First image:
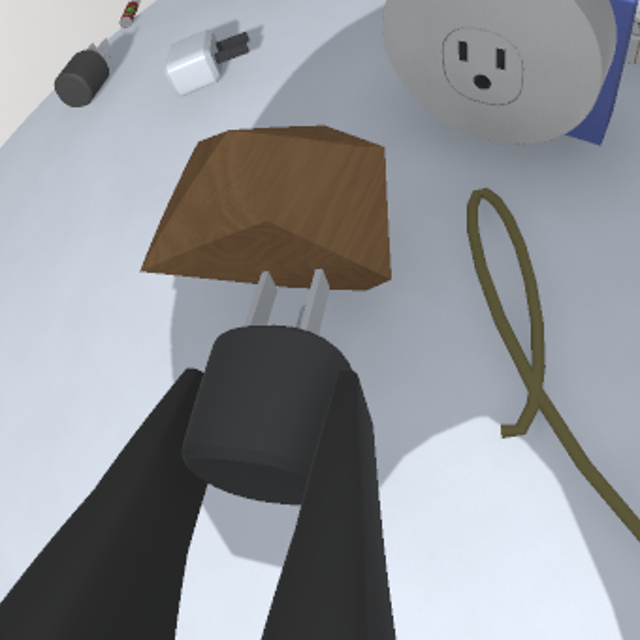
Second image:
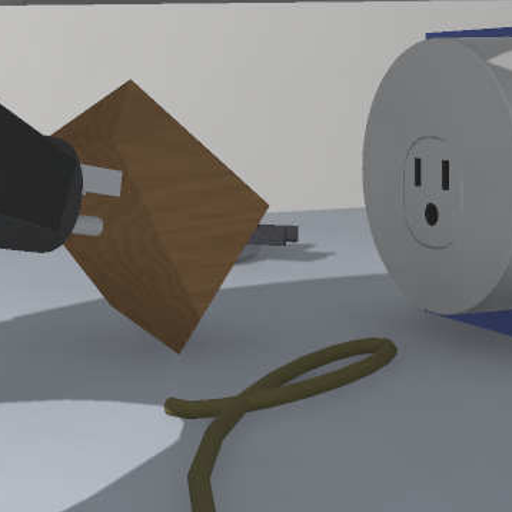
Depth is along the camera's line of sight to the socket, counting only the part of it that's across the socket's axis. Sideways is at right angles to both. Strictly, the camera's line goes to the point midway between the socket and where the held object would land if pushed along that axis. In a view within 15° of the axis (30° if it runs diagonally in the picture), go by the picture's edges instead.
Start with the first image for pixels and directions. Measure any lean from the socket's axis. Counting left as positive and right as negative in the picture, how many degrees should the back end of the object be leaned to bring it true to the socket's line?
13°
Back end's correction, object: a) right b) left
b
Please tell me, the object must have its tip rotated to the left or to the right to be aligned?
To the right.
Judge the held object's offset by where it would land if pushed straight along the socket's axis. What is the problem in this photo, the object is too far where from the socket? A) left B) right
A
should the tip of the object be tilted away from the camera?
no
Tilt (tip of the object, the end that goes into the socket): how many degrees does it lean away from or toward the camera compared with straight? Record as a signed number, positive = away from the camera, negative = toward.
21°
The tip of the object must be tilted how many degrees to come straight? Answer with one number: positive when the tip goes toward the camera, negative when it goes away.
+21°
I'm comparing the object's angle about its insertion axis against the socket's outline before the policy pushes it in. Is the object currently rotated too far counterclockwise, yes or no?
Yes.
